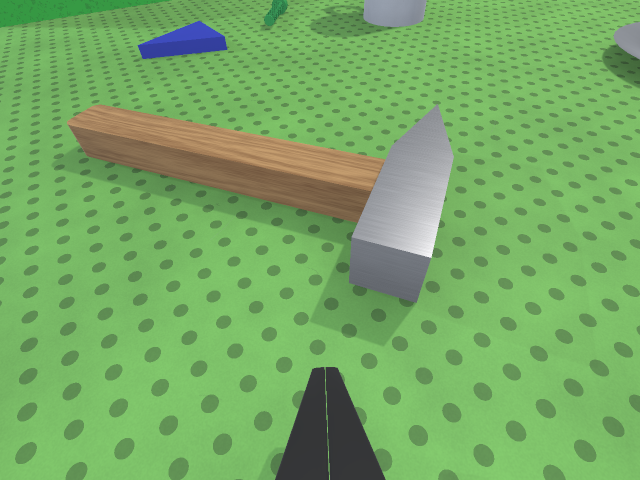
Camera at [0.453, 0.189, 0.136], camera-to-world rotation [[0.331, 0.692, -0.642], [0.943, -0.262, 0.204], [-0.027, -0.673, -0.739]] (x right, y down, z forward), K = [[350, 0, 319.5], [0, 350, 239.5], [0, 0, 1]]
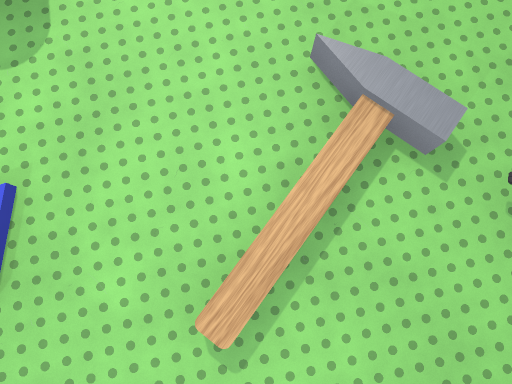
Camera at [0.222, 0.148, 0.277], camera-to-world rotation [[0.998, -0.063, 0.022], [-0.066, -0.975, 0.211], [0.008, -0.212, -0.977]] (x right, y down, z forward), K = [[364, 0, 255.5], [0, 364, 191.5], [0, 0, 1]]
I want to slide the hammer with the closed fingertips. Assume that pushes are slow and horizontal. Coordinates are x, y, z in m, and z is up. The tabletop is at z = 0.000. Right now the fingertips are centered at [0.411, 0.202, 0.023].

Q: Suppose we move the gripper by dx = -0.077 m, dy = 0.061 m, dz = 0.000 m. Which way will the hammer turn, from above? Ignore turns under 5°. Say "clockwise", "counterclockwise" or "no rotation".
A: no rotation

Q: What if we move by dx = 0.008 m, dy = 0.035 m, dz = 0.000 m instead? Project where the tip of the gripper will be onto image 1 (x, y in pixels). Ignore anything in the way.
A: [433, 359]

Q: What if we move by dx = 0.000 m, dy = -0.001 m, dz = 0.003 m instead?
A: [320, 371]
